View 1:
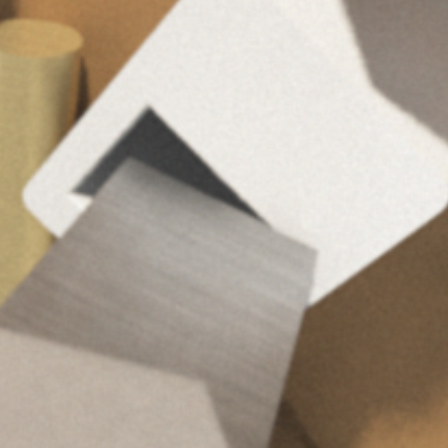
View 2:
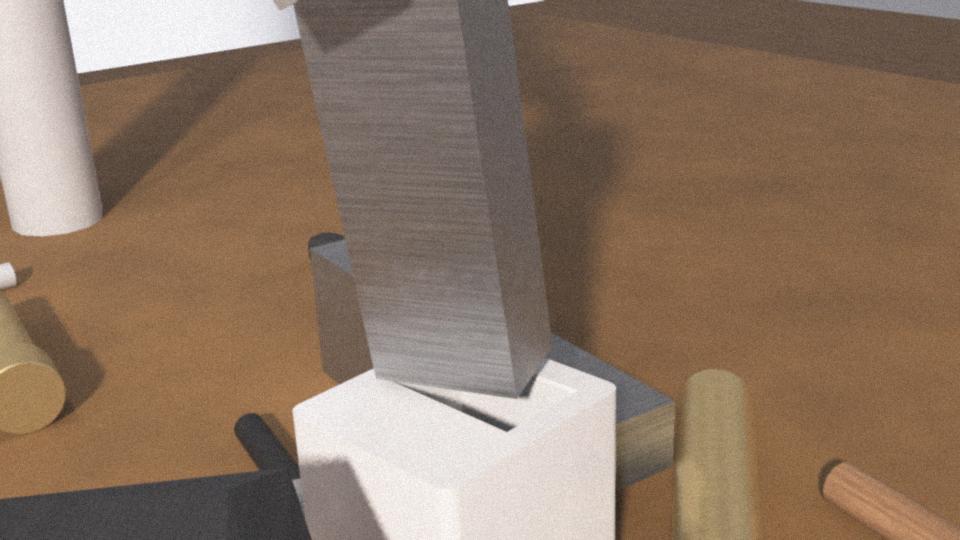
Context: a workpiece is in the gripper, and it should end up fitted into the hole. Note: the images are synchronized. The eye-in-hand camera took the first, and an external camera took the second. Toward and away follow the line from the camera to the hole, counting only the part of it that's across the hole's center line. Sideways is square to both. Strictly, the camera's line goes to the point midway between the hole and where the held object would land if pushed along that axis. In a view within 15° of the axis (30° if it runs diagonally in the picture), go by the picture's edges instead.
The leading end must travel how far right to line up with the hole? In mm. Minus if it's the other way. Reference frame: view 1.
-4.7
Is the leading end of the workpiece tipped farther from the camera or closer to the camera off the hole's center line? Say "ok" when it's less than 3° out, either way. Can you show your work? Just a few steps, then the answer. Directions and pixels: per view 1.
If it were straight, the workpiece would be seen about 32° from end-on
It's seen about 24° from end-on
Its back end leans 32 - 24 = 8° closer to the camera, so its leading end points farther from the camera
Answer: farther
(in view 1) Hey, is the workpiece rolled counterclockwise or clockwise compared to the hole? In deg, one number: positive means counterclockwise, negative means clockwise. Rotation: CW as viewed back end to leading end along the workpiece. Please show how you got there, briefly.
Across its leading end, its midline runs from (104, 212) to (286, 303)
Matched to the hole, that would run from (121, 186) to (264, 326)
So it's rolled about 19° counterclockwise
Answer: 19
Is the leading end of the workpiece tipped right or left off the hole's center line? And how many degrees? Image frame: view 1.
left, 2°
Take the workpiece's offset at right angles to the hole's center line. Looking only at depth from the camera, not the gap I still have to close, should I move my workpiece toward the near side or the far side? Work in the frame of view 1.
Toward the near side.
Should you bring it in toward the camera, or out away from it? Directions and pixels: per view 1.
In toward the camera
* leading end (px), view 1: (194, 257)
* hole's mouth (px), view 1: (181, 226)
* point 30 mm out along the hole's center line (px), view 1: (118, 316)
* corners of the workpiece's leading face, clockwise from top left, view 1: (128, 156), (319, 250), (255, 351), (81, 264)
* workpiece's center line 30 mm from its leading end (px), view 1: (152, 336)
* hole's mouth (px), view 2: (481, 385)
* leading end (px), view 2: (464, 362)
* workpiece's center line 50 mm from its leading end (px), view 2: (428, 153)
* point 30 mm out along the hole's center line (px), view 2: (475, 257)
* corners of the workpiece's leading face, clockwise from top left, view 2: (418, 329), (552, 345), (517, 399), (376, 378)
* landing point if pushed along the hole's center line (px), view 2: (465, 378)
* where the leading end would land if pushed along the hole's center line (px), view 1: (201, 246)
